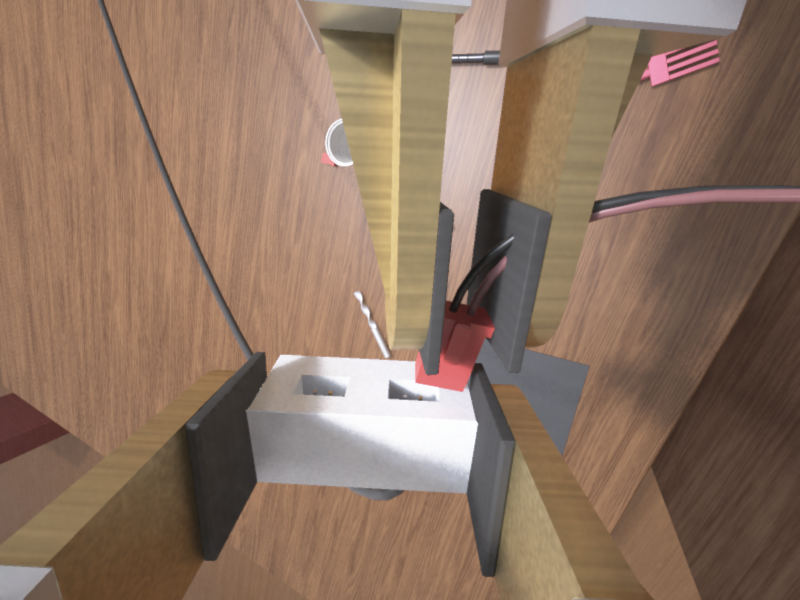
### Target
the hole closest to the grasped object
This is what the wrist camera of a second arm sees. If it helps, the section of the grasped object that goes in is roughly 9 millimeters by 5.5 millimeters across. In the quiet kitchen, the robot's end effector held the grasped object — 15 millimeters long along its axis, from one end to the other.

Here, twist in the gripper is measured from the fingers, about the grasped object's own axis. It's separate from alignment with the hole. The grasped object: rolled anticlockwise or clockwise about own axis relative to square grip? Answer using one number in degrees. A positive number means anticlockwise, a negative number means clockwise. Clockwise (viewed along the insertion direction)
-7.8
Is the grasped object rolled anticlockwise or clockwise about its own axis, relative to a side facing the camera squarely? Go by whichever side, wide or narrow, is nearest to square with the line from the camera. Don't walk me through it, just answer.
Anticlockwise
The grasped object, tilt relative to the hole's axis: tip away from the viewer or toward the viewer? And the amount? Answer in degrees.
Away, 6.0°
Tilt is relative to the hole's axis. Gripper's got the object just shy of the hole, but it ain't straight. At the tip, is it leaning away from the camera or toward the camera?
Away
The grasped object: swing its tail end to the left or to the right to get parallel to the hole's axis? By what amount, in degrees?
Left, 10.5°
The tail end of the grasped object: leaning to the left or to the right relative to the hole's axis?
Right
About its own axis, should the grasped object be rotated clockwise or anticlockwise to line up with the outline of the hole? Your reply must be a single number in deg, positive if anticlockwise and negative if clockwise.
-0.4
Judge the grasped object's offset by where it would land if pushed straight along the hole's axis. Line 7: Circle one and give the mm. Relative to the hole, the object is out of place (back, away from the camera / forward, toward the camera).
Back, away from the camera, 0.7 mm
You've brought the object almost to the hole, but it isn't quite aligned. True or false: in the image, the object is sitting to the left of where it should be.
False
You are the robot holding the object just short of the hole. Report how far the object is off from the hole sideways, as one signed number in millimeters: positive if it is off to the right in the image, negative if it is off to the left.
+4.4 mm
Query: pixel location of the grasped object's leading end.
(437, 378)
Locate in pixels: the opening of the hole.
(413, 390)
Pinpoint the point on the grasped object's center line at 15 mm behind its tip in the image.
(461, 313)
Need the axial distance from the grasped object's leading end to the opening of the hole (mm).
2.7 mm
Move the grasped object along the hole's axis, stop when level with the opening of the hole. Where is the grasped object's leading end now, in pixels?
(436, 390)
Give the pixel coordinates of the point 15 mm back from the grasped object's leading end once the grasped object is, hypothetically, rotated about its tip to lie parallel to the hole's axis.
(445, 306)
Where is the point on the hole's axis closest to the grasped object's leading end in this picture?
(414, 378)
